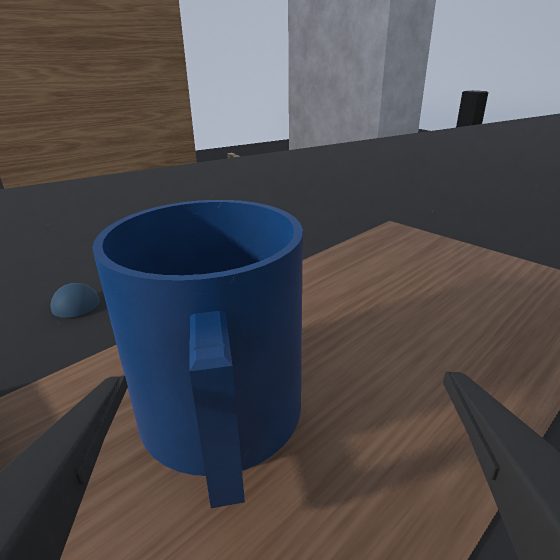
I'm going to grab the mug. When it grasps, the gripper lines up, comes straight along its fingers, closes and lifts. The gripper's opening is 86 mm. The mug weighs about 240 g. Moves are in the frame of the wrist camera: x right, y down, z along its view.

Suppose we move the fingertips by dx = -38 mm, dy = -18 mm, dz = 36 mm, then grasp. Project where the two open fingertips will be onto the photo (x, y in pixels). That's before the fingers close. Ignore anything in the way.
[58, 307] and [298, 304]

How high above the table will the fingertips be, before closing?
81 mm

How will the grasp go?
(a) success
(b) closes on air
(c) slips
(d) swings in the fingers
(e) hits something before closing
a

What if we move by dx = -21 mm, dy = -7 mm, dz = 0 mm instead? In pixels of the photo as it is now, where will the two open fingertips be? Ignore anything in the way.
[49, 356] and [365, 352]

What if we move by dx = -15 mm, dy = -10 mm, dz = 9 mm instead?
[87, 337] and [380, 333]

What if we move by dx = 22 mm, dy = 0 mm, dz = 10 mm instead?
[212, 372] and [503, 368]

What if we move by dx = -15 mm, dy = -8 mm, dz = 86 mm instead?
[161, 320] and [342, 317]

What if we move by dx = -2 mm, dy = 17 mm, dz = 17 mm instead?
[138, 421] and [414, 418]

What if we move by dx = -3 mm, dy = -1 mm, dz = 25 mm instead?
[146, 359] and [406, 355]
